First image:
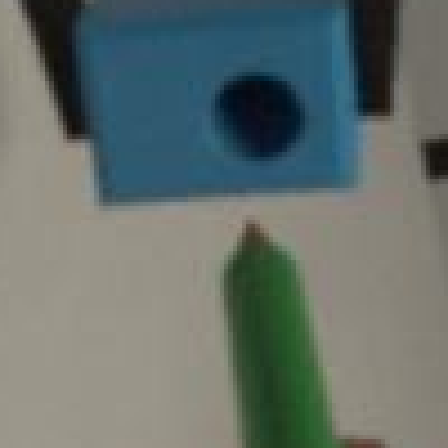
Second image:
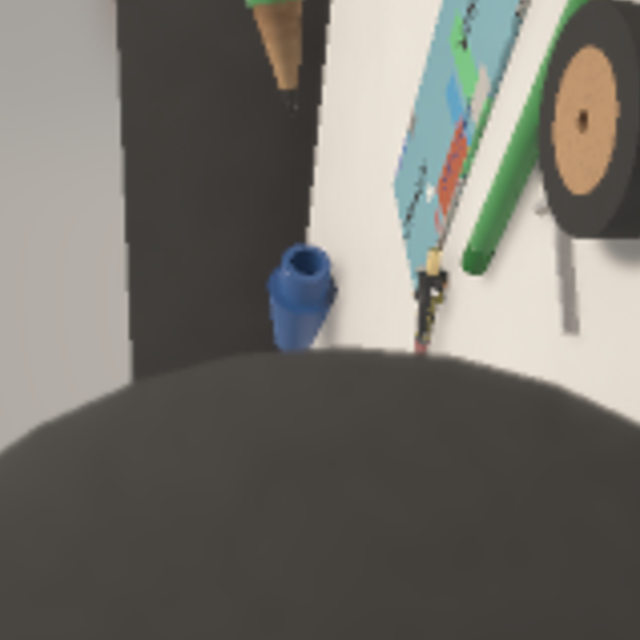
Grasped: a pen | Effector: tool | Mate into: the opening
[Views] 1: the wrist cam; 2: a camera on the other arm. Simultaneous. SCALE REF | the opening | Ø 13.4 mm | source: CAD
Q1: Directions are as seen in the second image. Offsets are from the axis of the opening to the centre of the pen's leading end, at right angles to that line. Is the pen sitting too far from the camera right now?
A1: No
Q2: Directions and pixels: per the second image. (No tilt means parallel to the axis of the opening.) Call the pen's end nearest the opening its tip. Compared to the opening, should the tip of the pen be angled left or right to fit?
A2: Left.
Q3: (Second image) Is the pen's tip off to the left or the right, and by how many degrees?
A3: The right, 8°
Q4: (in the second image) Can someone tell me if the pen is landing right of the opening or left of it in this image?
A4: It's landing left of it.
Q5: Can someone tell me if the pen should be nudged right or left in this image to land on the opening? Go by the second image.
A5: It should be nudged right.
